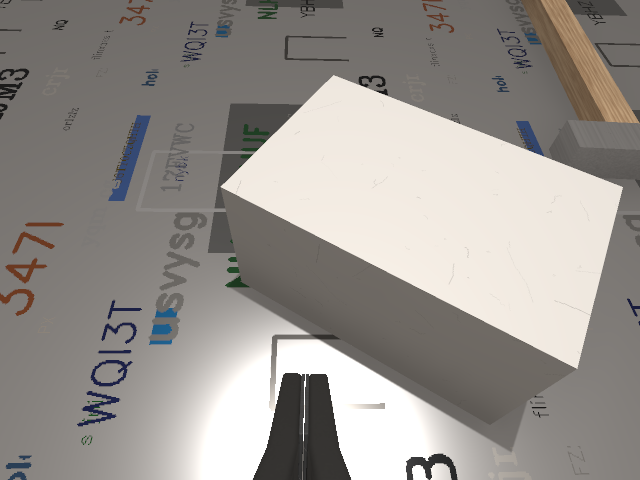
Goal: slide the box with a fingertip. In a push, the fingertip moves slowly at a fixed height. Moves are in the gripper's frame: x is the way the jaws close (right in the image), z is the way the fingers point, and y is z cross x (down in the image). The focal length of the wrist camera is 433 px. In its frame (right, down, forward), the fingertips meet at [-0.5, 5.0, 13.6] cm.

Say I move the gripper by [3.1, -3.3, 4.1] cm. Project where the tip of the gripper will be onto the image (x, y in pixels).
[389, 260]

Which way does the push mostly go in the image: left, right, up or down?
up

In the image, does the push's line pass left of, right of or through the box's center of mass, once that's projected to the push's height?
Through it

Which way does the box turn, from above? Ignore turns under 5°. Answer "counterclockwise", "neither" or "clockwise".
neither
